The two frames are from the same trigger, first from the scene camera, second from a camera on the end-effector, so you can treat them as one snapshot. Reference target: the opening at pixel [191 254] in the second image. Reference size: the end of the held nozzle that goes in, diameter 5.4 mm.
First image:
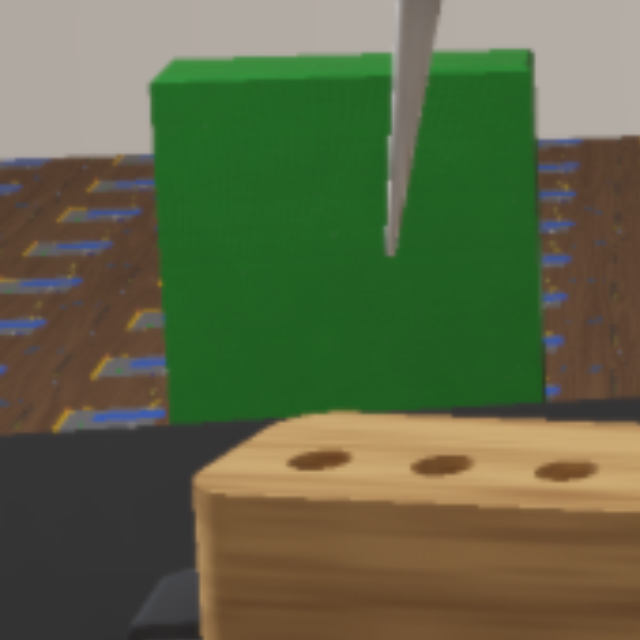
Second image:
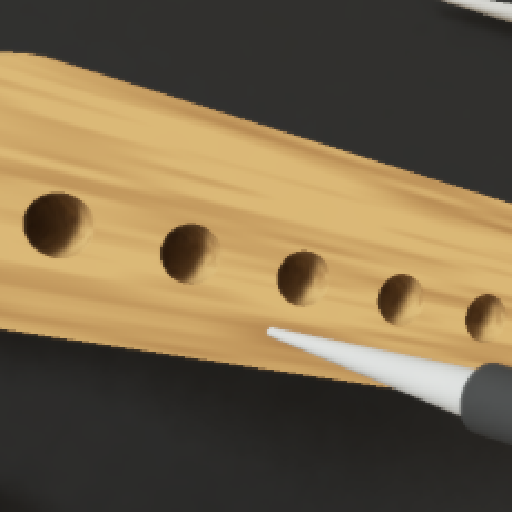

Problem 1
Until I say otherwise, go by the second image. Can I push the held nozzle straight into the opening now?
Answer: Not yet. Swing the held nozzle's tail end 10 degrees toward the camera, pivoting on its tip. Move the held nozzle 6.7 mm up in the image and 2.2 mm away from the camera. Then push it straight in.
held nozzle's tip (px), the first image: (390, 254)
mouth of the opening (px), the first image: (443, 465)
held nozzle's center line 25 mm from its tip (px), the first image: (412, 56)
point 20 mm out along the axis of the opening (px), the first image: (436, 310)
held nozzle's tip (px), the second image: (271, 332)
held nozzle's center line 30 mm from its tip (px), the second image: (457, 389)
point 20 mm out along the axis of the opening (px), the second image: (267, 272)
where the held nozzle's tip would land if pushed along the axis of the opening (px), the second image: (161, 299)
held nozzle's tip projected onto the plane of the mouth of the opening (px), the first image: (400, 481)
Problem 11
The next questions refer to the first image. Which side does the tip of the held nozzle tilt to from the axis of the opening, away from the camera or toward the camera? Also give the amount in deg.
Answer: away, 5 degrees
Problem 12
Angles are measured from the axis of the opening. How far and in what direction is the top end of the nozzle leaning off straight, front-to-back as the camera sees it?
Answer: 5° toward the camera
